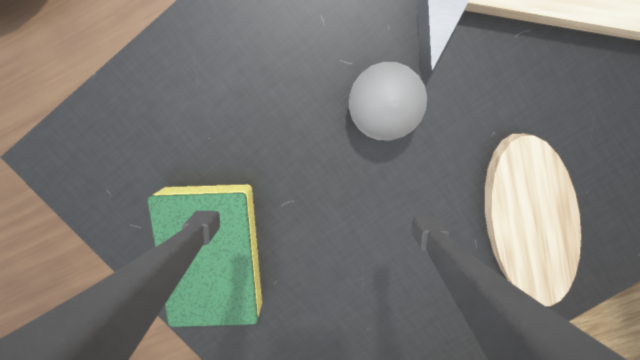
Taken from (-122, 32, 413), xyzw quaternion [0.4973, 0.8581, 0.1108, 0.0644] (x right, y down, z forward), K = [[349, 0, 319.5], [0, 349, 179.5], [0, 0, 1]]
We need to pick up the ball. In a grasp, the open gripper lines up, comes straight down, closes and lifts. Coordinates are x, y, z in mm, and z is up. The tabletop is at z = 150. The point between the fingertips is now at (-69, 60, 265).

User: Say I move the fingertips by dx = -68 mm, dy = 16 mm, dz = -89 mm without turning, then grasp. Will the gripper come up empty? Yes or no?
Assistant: No

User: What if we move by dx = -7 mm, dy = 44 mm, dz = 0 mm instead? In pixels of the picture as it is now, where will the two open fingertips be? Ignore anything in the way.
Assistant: (313, 251) and (499, 257)

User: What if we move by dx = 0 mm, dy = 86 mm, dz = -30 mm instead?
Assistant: (372, 271) and (524, 275)

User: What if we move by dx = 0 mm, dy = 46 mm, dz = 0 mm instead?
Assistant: (307, 265) and (492, 270)

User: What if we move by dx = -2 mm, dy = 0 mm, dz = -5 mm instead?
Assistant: (225, 211) and (411, 217)
